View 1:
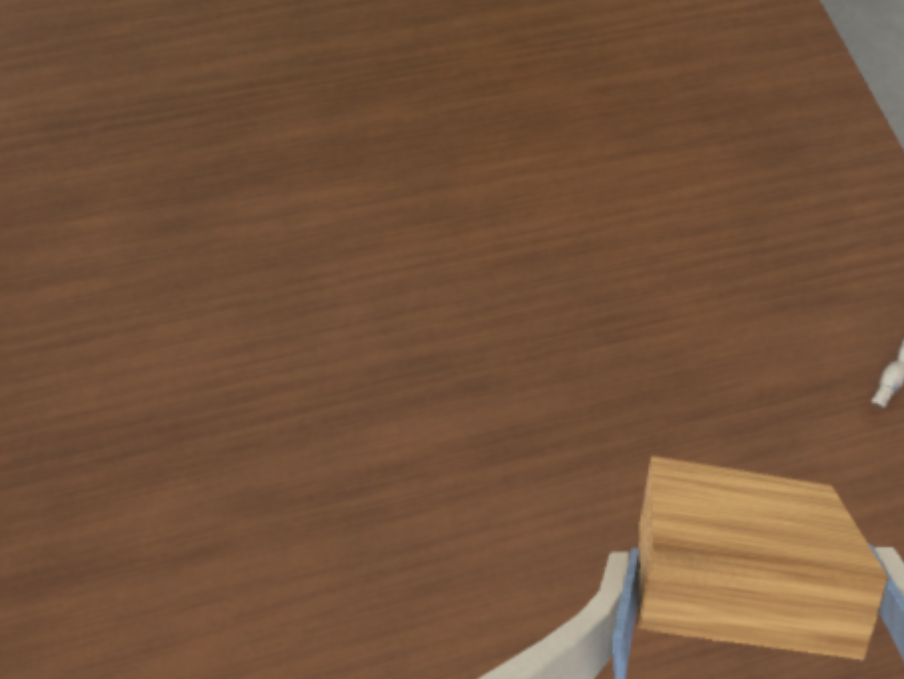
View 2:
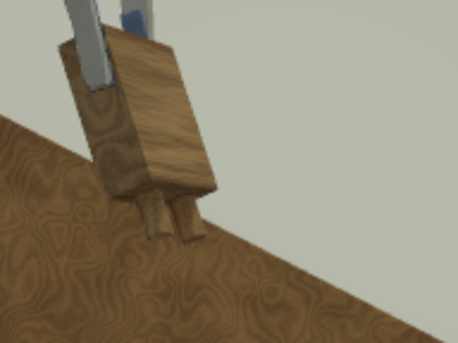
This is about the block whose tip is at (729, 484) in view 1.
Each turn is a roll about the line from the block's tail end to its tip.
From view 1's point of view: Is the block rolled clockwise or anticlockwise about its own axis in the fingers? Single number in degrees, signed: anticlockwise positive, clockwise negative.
-12
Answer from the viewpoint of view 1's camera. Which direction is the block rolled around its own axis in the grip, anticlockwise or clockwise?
clockwise
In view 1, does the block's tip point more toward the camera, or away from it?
away
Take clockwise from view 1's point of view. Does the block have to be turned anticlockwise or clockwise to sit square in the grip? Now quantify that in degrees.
12° anticlockwise
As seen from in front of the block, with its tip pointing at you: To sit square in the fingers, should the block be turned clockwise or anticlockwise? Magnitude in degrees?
12° clockwise
